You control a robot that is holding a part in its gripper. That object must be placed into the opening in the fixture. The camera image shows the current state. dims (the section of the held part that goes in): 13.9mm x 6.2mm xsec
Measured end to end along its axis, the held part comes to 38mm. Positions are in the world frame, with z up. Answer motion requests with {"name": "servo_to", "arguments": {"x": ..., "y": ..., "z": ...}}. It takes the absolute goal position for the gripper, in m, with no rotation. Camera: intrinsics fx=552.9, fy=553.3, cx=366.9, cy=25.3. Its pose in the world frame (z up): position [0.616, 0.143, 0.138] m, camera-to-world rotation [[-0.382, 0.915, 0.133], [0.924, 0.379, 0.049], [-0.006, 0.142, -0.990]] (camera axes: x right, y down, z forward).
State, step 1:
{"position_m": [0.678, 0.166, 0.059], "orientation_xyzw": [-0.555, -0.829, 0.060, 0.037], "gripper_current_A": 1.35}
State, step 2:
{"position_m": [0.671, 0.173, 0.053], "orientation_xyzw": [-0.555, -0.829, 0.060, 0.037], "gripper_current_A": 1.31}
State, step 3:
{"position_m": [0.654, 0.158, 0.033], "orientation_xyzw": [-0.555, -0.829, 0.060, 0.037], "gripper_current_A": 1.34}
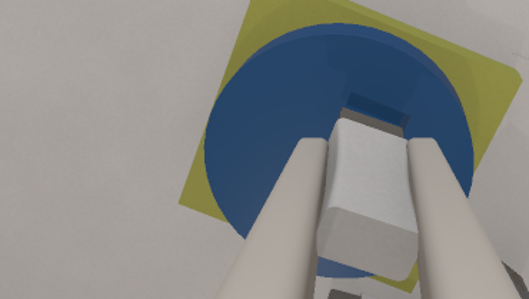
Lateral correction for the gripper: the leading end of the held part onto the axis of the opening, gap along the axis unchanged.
{"name": "servo_to", "arguments": {"x": 0.653, "y": 0.159, "z": 0.033}}

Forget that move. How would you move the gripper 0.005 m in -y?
{"name": "servo_to", "arguments": {"x": 0.654, "y": 0.153, "z": 0.033}}
